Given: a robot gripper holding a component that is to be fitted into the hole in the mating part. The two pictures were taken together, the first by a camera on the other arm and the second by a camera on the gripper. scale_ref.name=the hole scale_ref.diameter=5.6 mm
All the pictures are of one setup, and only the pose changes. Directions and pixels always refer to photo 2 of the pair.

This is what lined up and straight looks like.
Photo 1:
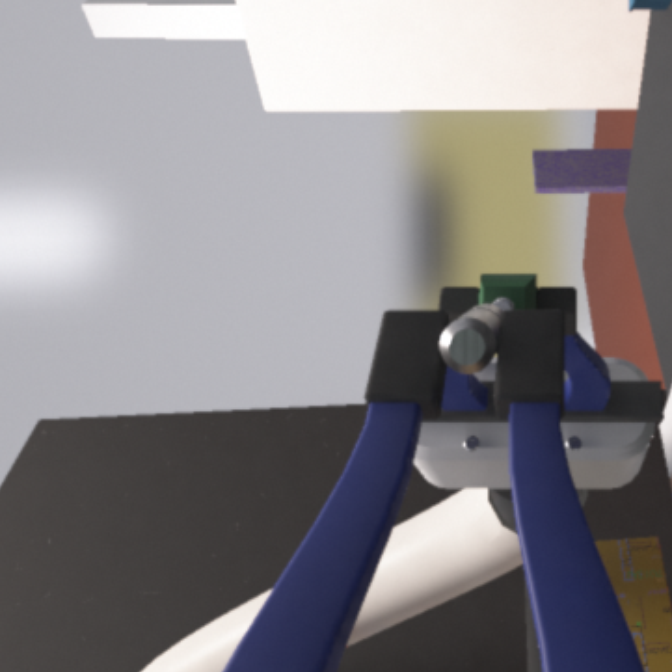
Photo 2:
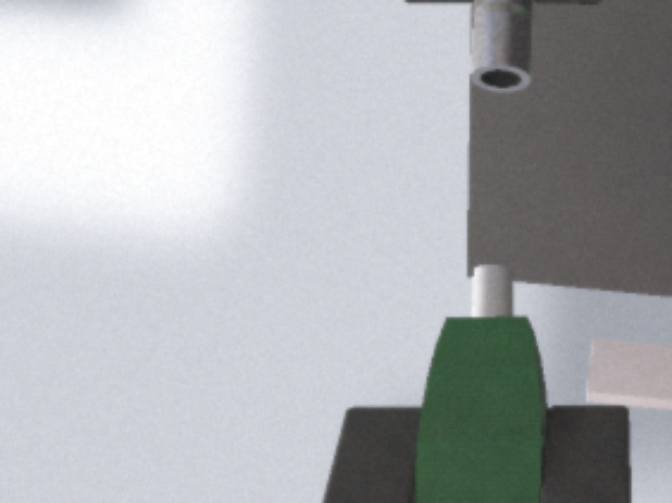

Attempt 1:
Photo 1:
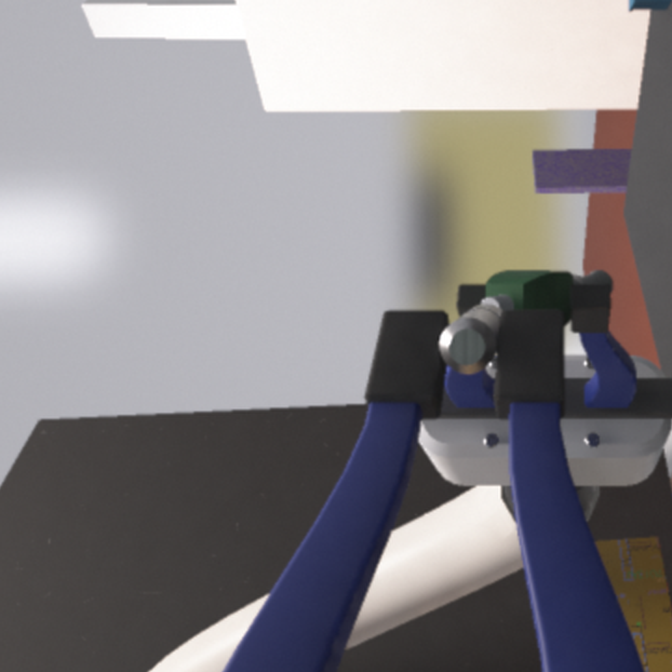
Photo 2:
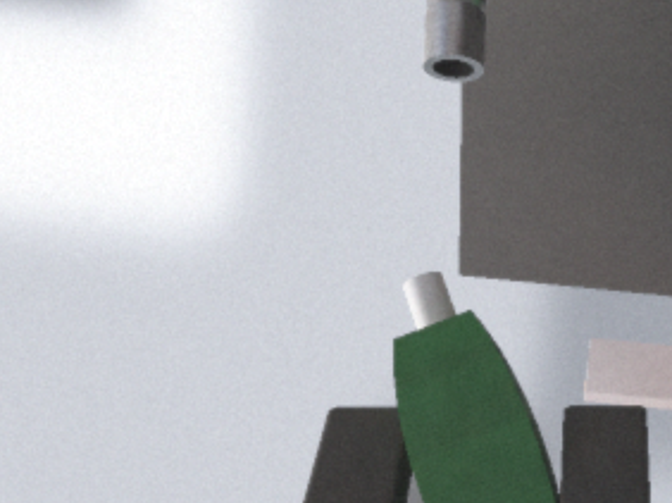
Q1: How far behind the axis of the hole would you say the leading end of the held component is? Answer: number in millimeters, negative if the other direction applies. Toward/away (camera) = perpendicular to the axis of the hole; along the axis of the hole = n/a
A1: 1
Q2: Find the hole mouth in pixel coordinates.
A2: [453, 68]
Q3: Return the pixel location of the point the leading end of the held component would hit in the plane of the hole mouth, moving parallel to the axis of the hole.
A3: [434, 70]
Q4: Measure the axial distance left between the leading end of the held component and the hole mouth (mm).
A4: 29

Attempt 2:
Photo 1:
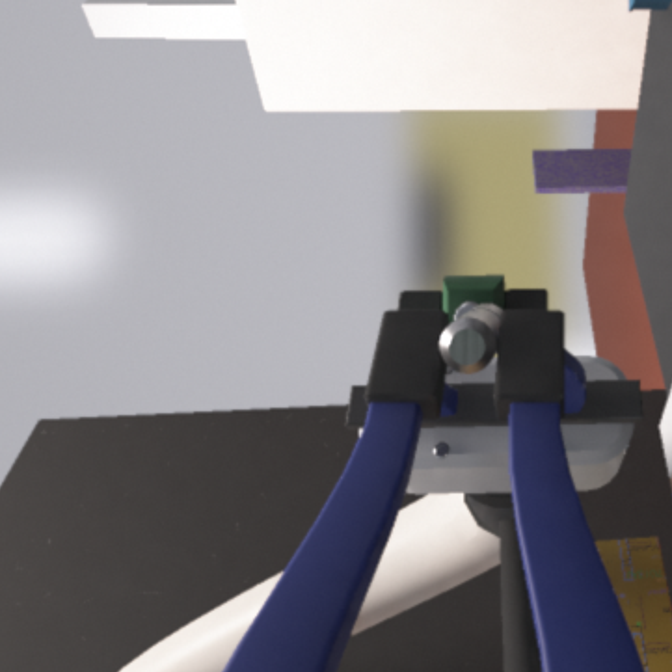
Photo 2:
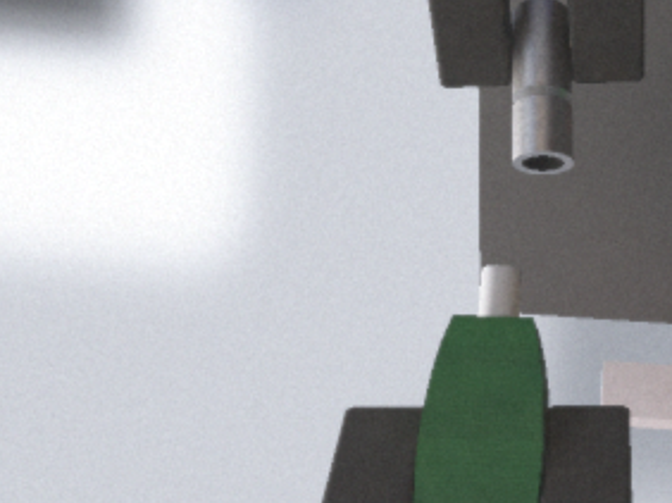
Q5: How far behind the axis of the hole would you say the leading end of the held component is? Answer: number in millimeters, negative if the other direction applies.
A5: 1
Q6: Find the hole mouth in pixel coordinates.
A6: [543, 163]
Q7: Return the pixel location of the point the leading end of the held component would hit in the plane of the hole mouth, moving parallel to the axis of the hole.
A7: [502, 165]
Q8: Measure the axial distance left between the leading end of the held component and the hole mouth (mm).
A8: 14
